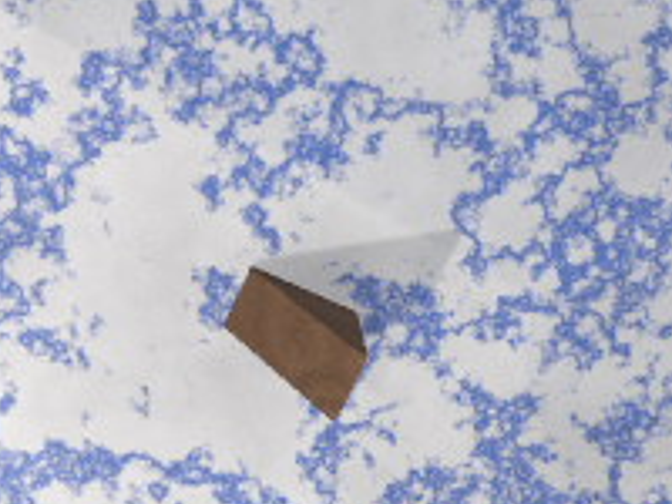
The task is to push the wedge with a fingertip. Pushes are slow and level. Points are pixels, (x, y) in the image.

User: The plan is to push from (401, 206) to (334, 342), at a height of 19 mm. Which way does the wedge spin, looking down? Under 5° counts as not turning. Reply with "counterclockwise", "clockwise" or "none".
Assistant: clockwise
